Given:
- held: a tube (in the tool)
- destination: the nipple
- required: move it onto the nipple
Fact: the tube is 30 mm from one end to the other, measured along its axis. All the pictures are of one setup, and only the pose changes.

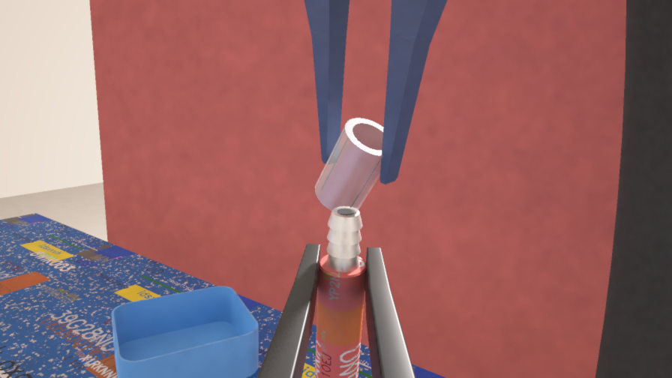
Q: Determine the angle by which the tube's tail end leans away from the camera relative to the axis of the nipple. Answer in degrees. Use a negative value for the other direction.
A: -22

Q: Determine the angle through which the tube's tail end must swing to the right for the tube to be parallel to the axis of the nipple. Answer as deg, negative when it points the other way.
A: -20

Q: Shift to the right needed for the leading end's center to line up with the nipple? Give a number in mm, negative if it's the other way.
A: +3.2

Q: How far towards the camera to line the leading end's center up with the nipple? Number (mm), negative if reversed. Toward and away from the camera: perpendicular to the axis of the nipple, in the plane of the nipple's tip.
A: +4.3
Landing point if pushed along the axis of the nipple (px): (337, 206)
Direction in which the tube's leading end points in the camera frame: [-0.37, 0.67, 0.64]
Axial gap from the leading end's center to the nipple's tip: 4.6 mm

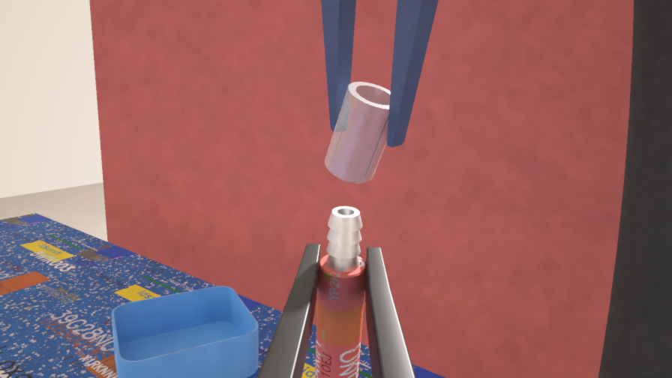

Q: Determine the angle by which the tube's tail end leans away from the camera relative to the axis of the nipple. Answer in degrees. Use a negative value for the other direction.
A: -14

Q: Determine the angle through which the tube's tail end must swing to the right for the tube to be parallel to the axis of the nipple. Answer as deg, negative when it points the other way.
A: -14

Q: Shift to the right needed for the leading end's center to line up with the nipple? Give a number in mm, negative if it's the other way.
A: -0.3

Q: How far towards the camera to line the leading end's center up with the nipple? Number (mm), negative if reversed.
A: +4.2
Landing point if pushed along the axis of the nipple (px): (346, 207)
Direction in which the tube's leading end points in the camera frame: [-0.27, 0.78, 0.56]
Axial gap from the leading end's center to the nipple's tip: 15.6 mm
